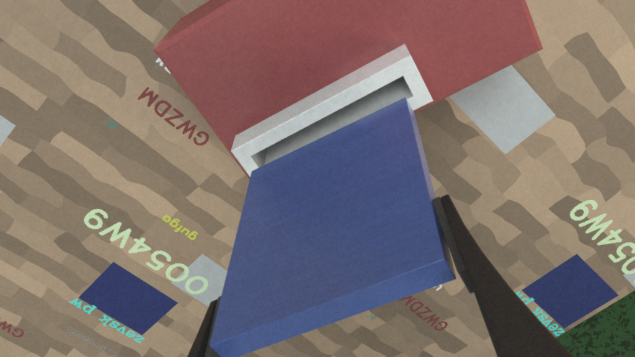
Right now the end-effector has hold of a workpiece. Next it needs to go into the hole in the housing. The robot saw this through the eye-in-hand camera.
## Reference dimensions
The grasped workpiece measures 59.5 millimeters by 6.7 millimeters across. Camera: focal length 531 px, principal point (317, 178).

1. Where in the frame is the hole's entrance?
(329, 127)
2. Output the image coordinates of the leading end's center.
(329, 143)
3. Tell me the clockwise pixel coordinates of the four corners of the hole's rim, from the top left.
(250, 156), (403, 75), (413, 96), (262, 173)
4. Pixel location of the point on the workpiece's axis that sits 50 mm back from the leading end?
(327, 239)
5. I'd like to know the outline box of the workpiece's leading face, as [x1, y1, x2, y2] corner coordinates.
[251, 96, 414, 184]
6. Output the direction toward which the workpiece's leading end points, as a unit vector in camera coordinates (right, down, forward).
[0.03, -0.56, 0.82]
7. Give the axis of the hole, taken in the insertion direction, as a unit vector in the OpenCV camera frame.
[0.00, -0.50, 0.86]
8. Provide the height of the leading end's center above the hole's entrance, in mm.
8.8 mm
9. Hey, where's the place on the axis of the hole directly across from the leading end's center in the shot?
(330, 137)
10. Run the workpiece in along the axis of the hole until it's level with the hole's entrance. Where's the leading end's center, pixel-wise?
(329, 132)
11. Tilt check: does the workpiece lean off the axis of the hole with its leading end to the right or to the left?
right
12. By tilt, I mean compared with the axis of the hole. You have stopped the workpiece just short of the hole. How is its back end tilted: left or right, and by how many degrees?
Left, 2°
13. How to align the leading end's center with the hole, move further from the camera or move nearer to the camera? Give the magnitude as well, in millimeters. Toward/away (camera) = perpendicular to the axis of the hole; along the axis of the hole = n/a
nearer, 1.9 mm
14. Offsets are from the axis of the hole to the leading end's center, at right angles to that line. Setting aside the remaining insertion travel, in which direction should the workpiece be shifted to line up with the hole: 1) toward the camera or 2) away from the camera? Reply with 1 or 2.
1
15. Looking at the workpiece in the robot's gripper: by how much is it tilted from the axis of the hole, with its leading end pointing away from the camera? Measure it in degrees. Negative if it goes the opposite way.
-4
